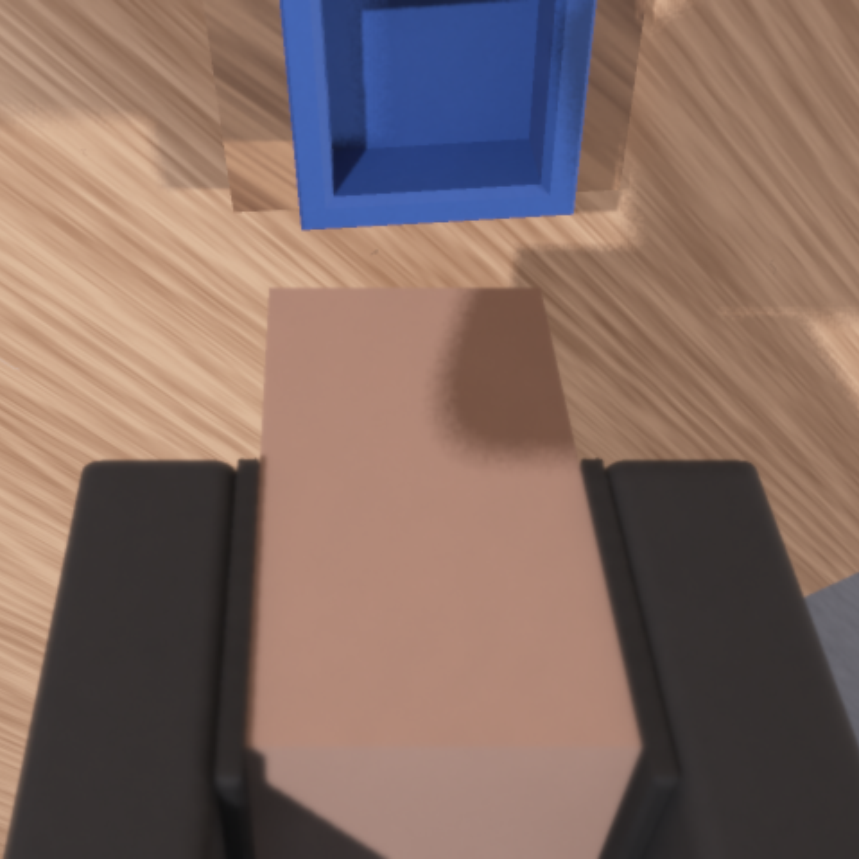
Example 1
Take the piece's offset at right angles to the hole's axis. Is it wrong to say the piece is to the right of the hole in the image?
Yes
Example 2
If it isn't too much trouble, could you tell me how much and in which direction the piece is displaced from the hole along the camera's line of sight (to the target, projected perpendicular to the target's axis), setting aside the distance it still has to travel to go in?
3 mm away from the camera
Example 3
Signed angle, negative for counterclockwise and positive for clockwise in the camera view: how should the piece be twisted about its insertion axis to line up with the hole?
-4°
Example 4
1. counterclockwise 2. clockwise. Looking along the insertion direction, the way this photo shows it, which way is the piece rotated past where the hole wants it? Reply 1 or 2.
2
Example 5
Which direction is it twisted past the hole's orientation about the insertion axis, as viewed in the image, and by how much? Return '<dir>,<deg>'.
clockwise,4
